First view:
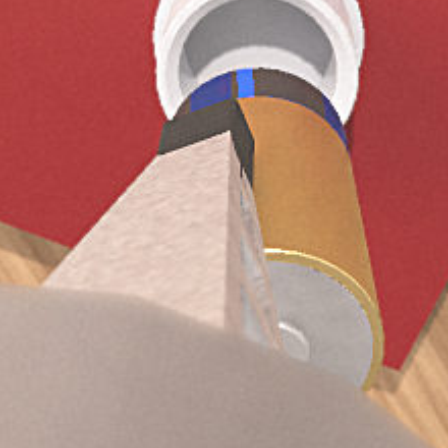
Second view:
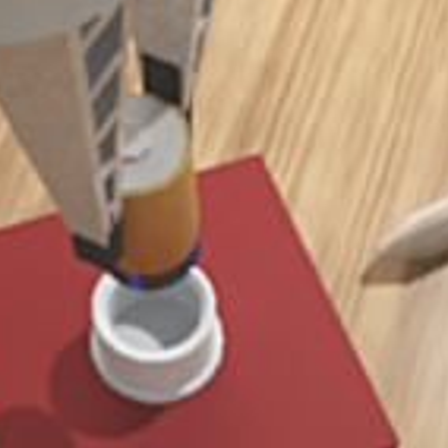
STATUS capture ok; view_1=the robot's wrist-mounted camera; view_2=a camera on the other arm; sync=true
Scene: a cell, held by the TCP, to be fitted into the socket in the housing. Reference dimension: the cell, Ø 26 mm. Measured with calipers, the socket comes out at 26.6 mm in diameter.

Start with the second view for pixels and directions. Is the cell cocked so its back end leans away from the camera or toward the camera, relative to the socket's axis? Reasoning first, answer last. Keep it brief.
Tip at (149, 244)
50 mm back along its center line: (131, 142)
If it were straight, that would be at (141, 125)
The difference has a component of 15.8 px toward the camera
At about 3.74 px/mm, that's 15.8 / 3.74 = 4.2 mm
Its back end leans asin(4.2 / 50) = 5° that way, so its tip points away from the camera
Answer: Toward

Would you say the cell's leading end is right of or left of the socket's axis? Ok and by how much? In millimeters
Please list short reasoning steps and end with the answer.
Tip at (149, 244), socket at (153, 306)
Gap along the axis ≈ 32.7 mm
Pushed straight in, it lands at (154, 306)
Its miss has a component of 0.5 px right
Scale that way ≈ 3.66 px/mm
Offset = 0.5 / 3.66 = 0.1 mm
Answer: Right, 0.1 mm

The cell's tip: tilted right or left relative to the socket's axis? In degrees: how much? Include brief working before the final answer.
Tip at (149, 244)
50 mm back along its center line: (131, 142)
If it were straight, that would be at (141, 125)
The difference has a component of 10.8 px left
At about 4.63 px/mm, that's 10.8 / 4.63 = 2.3 mm
Its back end leans asin(2.3 / 50) = 3° that way, so its tip points right
Answer: Right, 3°
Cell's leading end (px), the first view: (256, 149)
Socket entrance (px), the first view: (257, 77)
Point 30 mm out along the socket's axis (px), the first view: (255, 143)
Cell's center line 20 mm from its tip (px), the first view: (260, 218)
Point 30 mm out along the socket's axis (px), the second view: (149, 250)
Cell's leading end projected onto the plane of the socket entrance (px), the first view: (258, 77)

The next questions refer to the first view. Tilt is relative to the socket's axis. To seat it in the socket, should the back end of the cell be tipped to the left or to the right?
left

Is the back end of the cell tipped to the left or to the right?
right
